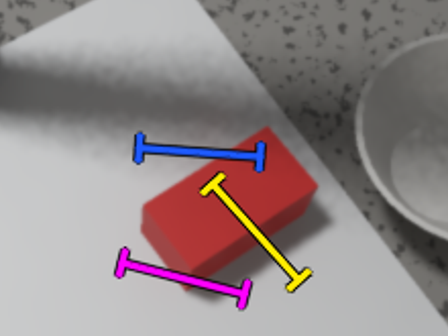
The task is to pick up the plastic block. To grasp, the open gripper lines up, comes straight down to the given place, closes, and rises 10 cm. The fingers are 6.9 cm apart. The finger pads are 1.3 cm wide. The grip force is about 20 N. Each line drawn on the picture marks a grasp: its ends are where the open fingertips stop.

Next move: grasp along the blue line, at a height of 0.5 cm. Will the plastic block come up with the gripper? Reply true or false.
false
